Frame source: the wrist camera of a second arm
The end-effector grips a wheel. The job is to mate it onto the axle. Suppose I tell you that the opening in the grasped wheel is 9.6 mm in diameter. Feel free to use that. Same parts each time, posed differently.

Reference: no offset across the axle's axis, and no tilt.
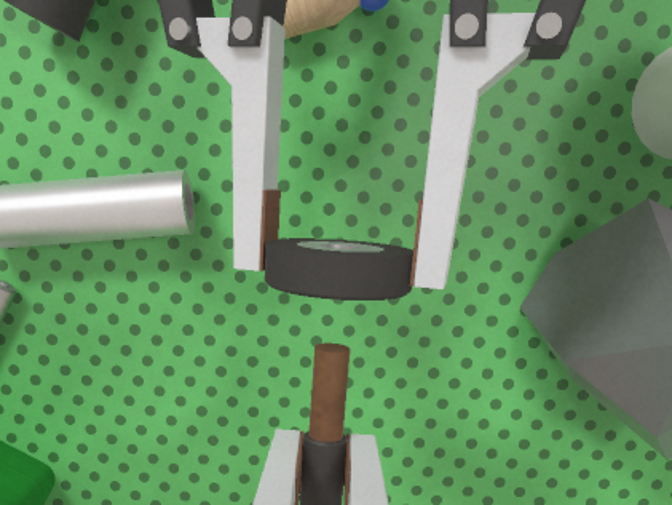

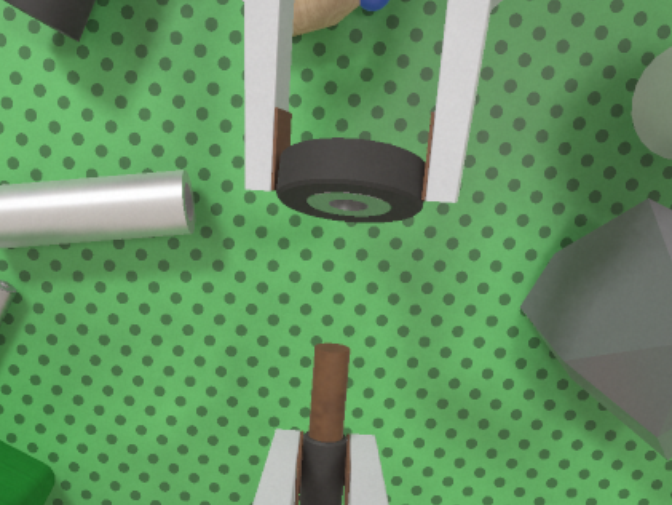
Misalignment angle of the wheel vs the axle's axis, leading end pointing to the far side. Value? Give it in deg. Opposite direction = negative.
-17
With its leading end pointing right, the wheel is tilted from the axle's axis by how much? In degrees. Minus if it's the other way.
-2
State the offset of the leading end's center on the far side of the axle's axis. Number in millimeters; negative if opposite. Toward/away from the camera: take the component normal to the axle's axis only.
5.2
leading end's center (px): [348, 205]
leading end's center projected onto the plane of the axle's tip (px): [337, 342]

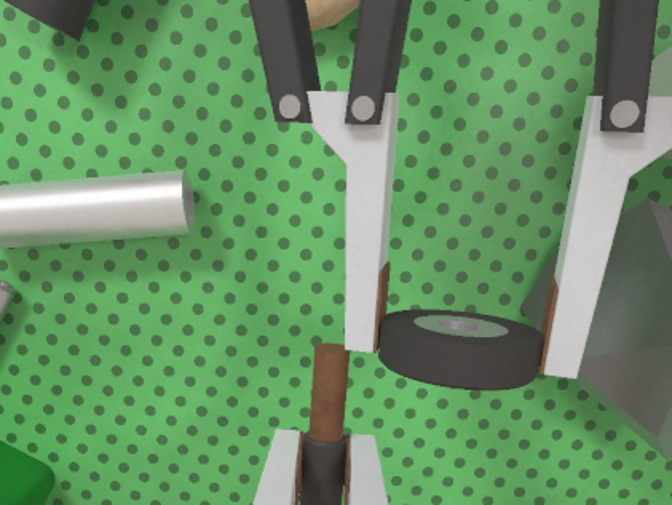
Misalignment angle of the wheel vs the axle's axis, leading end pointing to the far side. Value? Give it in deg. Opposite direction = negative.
0
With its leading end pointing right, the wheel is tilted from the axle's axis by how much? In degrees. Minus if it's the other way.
0
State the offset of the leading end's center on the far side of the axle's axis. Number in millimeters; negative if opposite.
-6.5
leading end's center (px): [454, 366]
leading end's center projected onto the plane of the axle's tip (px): [454, 367]

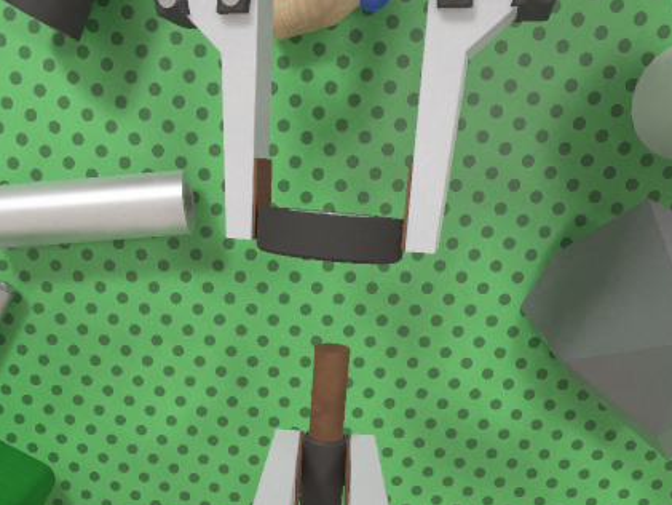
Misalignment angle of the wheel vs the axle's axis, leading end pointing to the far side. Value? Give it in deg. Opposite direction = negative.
-1
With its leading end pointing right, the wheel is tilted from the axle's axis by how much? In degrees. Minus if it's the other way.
-2
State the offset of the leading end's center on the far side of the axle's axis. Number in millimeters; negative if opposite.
2.5
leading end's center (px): [328, 254]
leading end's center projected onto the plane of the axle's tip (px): [322, 344]

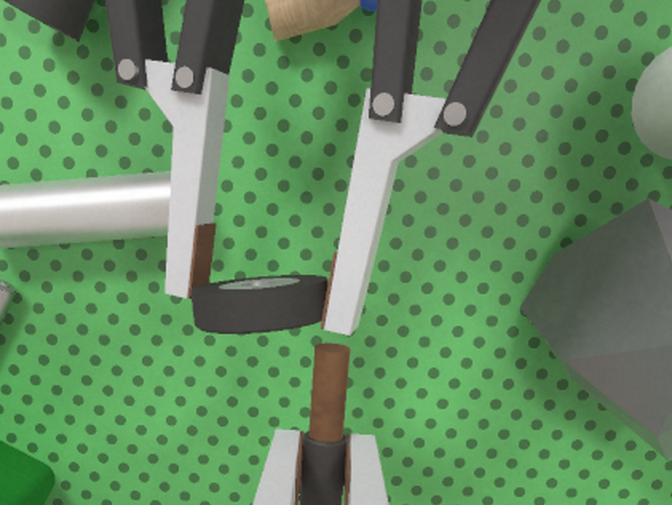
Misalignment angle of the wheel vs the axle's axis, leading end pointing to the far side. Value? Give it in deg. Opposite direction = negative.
-3
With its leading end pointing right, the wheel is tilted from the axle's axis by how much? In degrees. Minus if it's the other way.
8
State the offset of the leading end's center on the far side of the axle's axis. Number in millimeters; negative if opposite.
9.0
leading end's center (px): [262, 320]
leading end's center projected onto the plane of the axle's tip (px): [261, 334]
